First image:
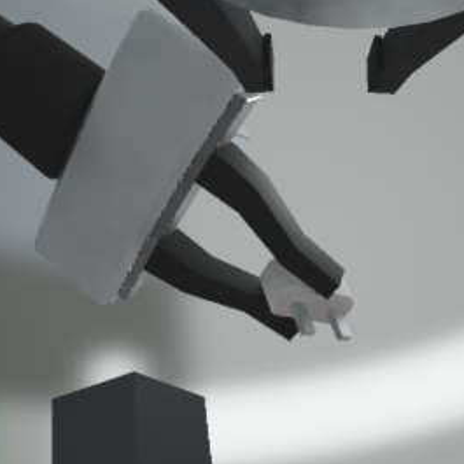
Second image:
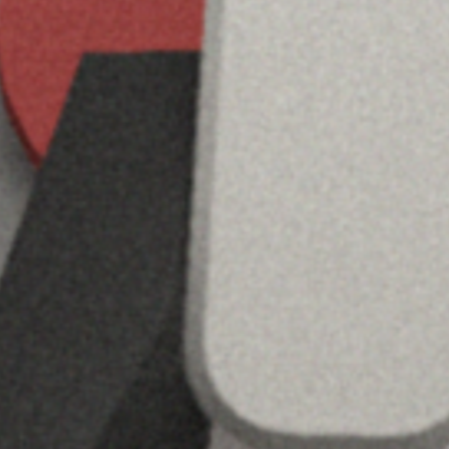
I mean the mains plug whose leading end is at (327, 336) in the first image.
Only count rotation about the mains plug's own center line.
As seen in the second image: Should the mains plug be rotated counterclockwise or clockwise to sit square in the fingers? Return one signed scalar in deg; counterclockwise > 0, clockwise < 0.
+3
